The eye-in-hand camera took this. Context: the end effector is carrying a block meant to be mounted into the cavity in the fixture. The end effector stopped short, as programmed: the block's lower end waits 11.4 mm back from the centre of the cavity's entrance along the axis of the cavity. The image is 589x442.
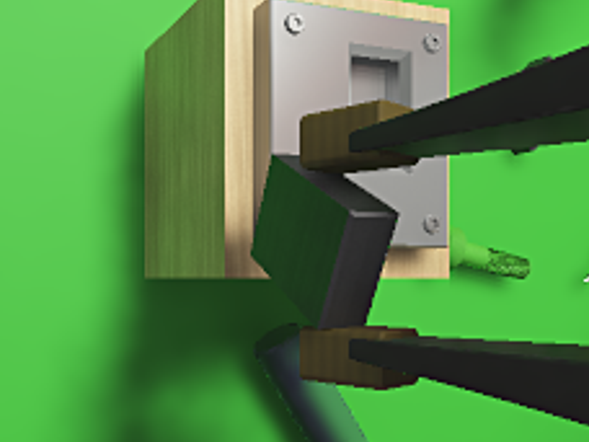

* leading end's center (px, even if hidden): x=280, y=205
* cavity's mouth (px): x=380, y=110
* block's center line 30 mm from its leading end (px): x=358, y=273
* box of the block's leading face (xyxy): [252, 155, 310, 251]
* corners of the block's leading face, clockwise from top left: x=272, y=155, x=310, y=158, x=287, y=251, x=252, y=250
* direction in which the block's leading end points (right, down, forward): [-0.31, -0.45, 0.84]
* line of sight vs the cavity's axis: 37.7°
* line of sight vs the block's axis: 33.6°
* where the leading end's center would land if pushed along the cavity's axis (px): x=254, y=210
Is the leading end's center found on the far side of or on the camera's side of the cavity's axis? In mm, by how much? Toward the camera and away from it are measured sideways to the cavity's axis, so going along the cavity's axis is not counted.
camera's side, 37.2 mm
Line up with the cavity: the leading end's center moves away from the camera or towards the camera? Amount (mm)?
away, 37.2 mm
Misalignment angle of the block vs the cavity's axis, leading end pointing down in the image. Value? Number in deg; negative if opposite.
-25.1
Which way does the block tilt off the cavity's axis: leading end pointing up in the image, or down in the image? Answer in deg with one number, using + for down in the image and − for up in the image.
-25.1
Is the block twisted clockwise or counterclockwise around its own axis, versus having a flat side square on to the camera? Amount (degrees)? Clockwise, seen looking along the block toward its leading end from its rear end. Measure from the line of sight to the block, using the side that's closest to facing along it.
counterclockwise, 33.6°
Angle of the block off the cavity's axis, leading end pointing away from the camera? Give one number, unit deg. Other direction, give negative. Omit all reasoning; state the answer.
9.0
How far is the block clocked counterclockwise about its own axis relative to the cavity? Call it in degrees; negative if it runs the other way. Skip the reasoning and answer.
-0.1
